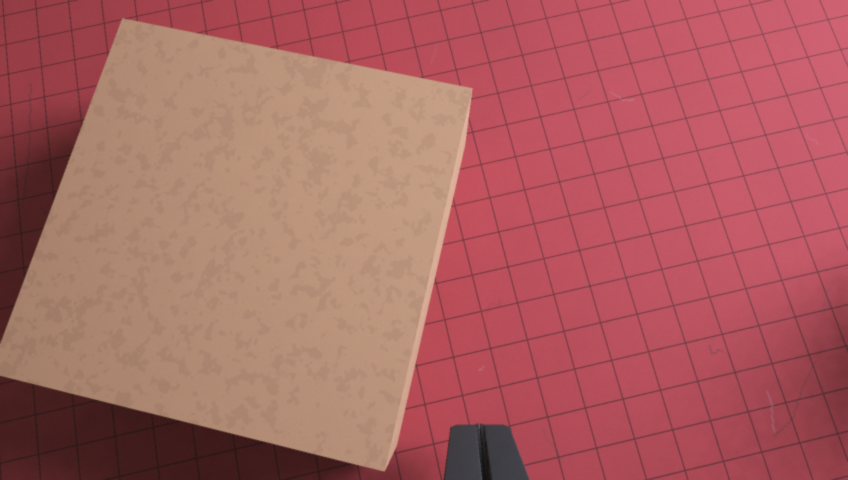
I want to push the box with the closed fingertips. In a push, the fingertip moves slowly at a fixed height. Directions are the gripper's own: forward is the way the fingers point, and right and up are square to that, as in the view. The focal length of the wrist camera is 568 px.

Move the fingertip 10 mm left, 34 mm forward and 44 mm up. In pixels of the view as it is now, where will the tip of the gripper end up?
(434, 206)

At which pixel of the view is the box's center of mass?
(265, 240)

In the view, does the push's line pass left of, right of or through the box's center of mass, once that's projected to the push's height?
Right of it

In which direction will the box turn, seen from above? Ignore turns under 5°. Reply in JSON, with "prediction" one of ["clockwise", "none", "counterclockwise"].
{"prediction": "counterclockwise"}

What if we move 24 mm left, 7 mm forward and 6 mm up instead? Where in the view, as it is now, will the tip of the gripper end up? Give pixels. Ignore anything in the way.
(381, 392)

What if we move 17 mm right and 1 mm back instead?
(550, 432)
